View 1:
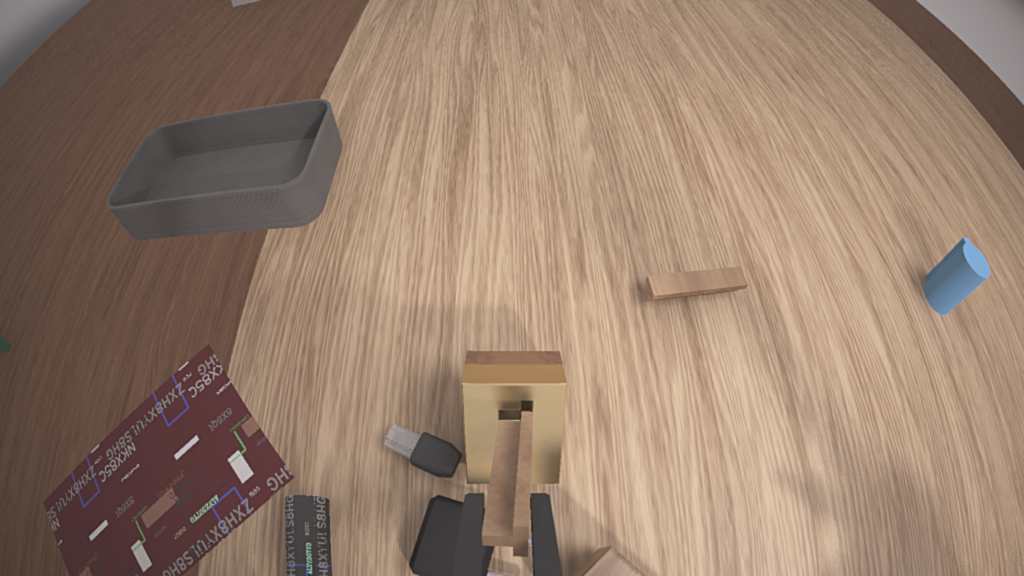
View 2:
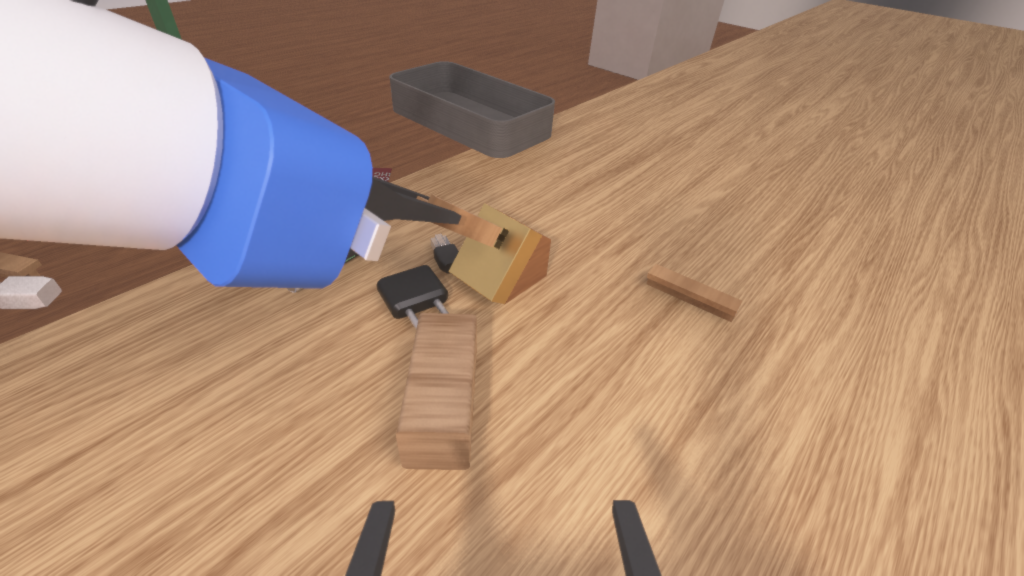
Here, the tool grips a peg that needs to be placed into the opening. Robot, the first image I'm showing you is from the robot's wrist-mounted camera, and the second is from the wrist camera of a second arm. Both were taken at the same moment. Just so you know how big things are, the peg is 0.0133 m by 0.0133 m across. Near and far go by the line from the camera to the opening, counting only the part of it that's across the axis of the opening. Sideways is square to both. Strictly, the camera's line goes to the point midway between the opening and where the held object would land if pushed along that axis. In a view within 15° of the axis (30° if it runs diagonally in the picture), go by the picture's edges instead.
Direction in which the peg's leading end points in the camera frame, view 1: [0.05, -0.31, 0.95]
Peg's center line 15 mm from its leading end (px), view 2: (475, 227)
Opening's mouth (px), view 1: (515, 415)
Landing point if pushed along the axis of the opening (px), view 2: (496, 236)
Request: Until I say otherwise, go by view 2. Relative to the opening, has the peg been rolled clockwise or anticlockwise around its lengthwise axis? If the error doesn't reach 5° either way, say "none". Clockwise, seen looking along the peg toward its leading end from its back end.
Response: none
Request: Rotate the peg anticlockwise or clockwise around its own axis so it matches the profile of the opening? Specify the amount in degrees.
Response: 0°
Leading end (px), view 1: (515, 425)
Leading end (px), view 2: (490, 233)
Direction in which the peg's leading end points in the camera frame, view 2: [0.54, 0.16, 0.83]
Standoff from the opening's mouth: 0.0072 m
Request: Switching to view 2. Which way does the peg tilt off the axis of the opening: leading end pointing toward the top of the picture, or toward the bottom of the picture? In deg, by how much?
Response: 0°
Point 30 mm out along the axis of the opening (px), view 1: (516, 461)
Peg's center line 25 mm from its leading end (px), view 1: (512, 465)
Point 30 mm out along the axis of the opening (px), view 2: (469, 224)
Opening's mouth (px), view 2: (496, 235)
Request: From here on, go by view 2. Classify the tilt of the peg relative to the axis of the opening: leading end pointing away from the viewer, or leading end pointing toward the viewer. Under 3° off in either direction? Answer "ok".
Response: Toward
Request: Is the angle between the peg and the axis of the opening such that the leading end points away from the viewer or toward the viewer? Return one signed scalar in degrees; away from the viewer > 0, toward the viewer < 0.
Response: -4
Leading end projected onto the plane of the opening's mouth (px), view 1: (515, 415)
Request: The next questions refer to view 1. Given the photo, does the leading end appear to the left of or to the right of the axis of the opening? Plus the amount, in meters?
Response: Right, 0.0001 m
